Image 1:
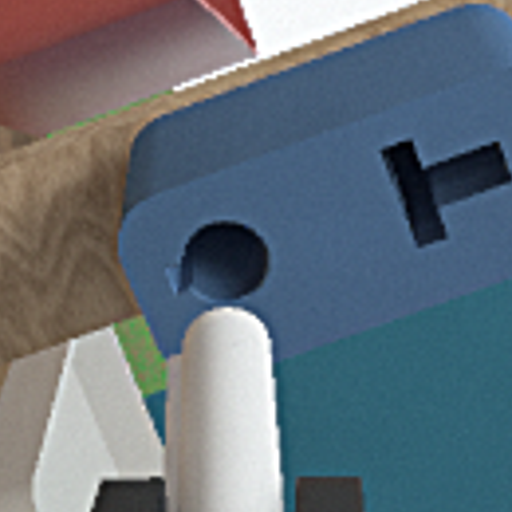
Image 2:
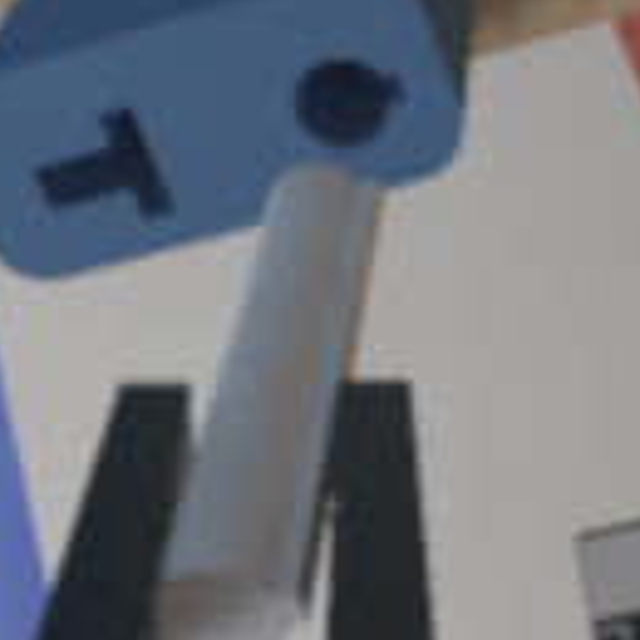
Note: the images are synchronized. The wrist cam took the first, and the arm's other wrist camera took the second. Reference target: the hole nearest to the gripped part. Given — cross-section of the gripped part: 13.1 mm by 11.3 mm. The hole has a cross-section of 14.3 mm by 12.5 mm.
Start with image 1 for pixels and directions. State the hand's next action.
It's lined up and straight, so slide it straight in.
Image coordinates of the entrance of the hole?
[224, 262]
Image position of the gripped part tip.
[226, 347]
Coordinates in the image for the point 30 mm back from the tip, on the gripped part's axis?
[229, 469]
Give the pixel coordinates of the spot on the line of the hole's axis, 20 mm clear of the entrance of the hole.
[225, 323]
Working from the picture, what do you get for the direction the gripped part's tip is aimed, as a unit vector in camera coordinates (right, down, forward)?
[-0.03, -0.26, 0.96]
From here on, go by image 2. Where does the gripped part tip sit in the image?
[319, 207]
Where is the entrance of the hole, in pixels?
[343, 103]
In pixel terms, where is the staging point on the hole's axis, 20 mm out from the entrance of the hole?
[325, 179]
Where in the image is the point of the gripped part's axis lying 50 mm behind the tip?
[251, 484]
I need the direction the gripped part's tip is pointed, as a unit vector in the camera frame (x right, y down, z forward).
[0.13, -0.32, 0.94]
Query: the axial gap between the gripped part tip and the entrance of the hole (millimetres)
26.8 mm
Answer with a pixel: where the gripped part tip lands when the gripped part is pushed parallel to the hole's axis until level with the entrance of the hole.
[343, 102]
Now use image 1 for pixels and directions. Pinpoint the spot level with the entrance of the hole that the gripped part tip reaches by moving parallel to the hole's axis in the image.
[224, 263]
